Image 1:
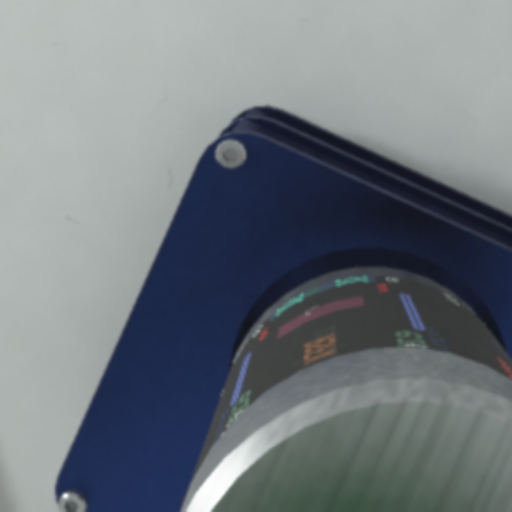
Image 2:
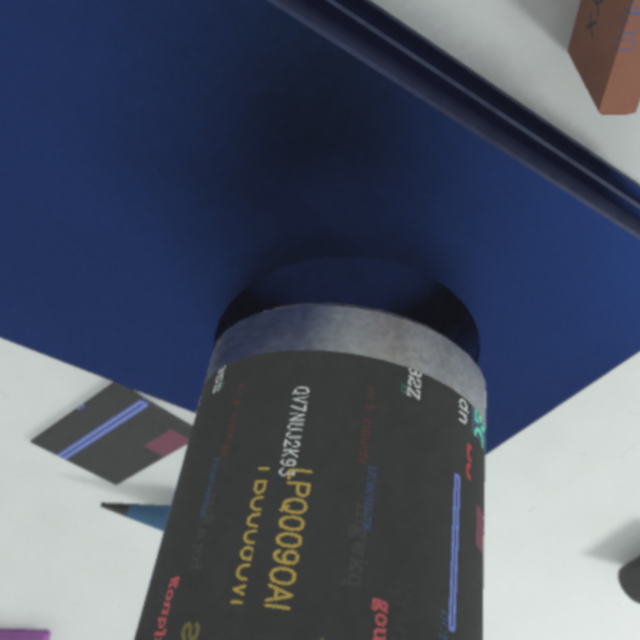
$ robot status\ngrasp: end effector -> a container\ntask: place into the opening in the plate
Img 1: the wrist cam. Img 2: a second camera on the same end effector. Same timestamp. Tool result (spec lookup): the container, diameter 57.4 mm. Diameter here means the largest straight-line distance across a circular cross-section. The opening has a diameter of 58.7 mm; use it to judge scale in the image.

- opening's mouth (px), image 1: (369, 381)
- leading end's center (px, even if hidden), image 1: (368, 408)
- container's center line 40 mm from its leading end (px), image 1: (382, 496)
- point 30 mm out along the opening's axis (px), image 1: (362, 468)
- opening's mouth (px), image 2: (345, 357)
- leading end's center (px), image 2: (347, 376)
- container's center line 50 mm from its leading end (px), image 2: (310, 629)
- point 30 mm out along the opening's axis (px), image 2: (345, 475)
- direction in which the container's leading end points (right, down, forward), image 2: [0.16, -0.81, 0.57]
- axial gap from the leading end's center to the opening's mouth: 0.71 cm
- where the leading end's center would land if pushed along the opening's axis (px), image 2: (347, 351)
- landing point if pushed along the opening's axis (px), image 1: (369, 389)

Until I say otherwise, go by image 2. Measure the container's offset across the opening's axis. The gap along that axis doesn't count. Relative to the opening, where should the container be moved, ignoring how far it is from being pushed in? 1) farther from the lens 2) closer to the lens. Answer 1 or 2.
1

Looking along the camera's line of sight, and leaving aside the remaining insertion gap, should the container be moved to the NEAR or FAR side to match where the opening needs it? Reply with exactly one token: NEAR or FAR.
FAR

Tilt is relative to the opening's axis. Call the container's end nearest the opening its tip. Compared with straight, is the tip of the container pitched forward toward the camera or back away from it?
The tip is pitched forward toward the camera.

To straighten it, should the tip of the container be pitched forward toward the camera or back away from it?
The tip should be pitched back away from the camera.
